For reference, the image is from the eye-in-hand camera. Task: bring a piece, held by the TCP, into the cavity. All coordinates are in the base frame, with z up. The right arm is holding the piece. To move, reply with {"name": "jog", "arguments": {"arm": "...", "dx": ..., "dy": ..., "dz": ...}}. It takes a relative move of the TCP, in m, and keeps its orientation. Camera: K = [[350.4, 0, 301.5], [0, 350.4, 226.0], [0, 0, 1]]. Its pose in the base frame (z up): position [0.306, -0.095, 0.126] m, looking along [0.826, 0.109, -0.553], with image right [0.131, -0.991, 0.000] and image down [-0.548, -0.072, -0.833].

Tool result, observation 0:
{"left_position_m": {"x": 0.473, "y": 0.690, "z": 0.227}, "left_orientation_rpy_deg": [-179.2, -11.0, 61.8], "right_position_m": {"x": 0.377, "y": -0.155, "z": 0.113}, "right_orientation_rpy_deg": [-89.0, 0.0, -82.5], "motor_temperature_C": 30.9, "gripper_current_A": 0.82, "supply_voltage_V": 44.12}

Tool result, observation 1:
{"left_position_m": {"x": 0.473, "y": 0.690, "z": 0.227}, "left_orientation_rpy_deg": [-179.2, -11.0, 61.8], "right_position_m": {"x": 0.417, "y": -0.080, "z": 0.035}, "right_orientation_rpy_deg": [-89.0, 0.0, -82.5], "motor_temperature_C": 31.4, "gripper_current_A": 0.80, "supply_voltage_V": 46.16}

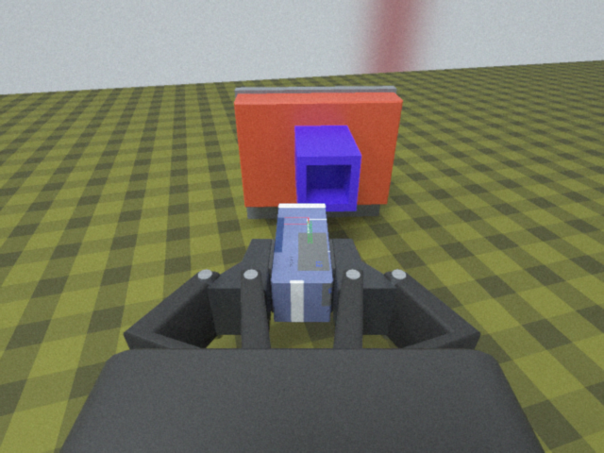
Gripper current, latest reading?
0.80 A
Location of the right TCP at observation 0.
{"x": 0.377, "y": -0.155, "z": 0.113}
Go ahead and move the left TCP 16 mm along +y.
{"name": "jog", "arguments": {"arm": "left", "dx": 0.000, "dy": 0.016, "dz": 0.000}}
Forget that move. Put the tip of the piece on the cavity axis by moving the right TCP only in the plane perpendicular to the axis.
{"name": "jog", "arguments": {"arm": "right", "dx": 0.002, "dy": -0.013, "dz": 0.012}}
